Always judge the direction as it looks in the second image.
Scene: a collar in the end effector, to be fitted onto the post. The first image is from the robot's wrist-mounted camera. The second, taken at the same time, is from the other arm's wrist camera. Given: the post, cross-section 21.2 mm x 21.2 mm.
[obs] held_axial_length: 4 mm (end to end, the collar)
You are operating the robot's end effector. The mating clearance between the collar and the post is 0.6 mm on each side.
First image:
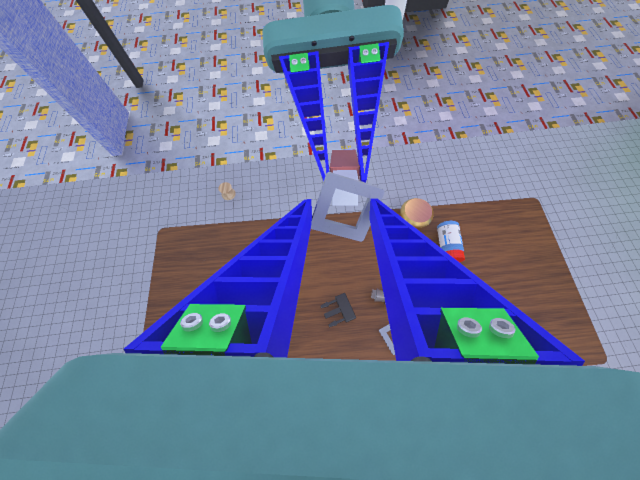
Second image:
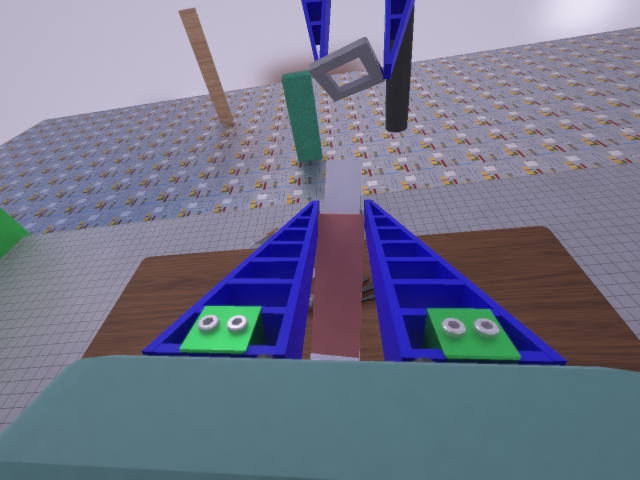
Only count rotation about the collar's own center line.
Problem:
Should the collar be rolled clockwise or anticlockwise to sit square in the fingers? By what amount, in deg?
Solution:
Clockwise, 20°
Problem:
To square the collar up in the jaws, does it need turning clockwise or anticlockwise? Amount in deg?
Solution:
Clockwise, 20°
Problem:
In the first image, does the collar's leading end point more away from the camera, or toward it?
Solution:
Away
